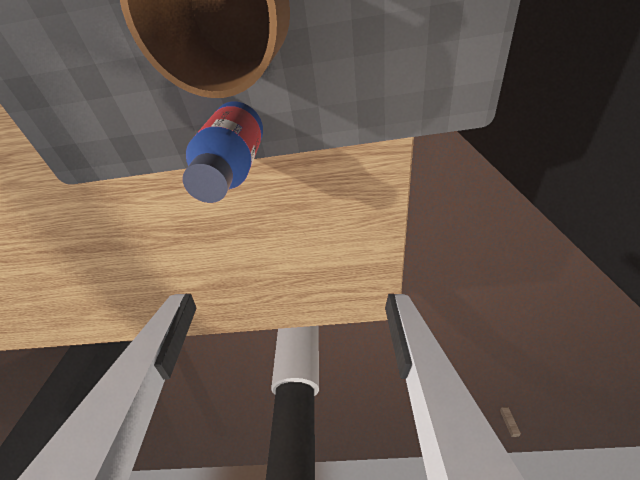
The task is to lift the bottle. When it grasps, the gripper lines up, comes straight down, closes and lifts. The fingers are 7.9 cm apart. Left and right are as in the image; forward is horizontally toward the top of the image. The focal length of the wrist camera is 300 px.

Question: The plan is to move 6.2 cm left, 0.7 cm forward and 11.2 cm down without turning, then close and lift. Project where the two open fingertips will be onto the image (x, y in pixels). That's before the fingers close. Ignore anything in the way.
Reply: (152, 164) and (268, 165)

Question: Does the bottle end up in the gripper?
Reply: Yes.

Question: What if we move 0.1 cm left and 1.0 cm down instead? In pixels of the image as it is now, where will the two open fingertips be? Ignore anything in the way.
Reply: (198, 281) and (378, 281)

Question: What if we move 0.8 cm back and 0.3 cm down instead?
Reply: (201, 307) and (382, 307)
